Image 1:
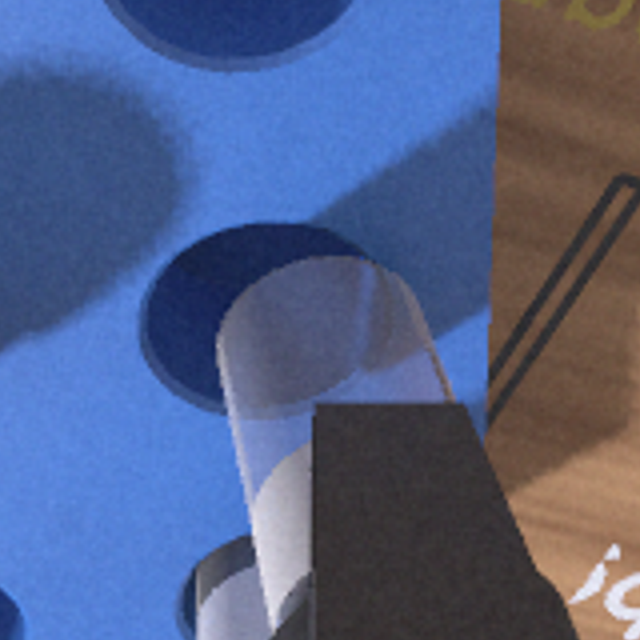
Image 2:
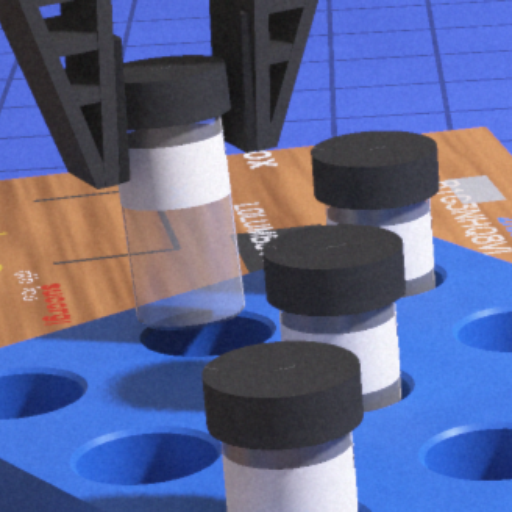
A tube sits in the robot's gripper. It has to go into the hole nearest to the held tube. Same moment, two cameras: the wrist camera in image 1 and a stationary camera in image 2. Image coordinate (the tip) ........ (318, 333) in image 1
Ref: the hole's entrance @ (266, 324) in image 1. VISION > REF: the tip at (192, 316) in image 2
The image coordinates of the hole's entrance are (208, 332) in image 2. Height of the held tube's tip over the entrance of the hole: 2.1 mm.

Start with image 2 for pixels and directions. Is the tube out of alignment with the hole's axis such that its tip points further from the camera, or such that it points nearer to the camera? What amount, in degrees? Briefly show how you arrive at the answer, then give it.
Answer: If it were straight, the tube would be seen about 71° from end-on
It's seen about 75° from end-on
Its tail end leans 75 - 71 = 4° further from the camera, so its tip points nearer to the camera
So: Nearer, 4°

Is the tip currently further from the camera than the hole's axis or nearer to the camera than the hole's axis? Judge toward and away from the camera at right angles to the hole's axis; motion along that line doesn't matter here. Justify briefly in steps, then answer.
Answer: Image 2: tip at (192, 316), hole at (208, 332)
Image 1: tip at (318, 333), hole at (266, 324)
Let g be the gap along the axis, d the offset away from image 2's camera, and s the offset to the right in image 2
s ≈ -2.7 mm
In image 2 it looks 3.4 mm out along the axis: 0.94 g + 0.34 d = 3.4
In image 1 it looks 4.9 mm across the axis (right is positive): 0.82 d - 0.58 s = 4.9
Solving: g = 2.1 mm, d = 4.1 mm
So: Further

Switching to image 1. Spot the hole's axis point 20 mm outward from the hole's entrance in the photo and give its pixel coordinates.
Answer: (284, 471)

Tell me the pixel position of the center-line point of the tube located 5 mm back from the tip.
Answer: (328, 367)

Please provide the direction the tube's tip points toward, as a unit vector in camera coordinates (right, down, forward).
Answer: [-0.16, -0.54, 0.83]

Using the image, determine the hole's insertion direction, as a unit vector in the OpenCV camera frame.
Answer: [-0.07, -0.54, 0.84]

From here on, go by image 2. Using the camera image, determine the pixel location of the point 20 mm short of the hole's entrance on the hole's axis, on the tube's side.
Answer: (198, 230)

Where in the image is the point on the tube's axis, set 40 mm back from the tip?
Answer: (163, 107)

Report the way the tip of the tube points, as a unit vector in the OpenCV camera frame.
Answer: [0.09, 0.95, 0.31]

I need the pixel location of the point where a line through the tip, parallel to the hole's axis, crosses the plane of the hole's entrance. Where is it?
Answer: (193, 326)

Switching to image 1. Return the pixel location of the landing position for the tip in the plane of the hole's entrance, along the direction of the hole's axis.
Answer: (316, 319)
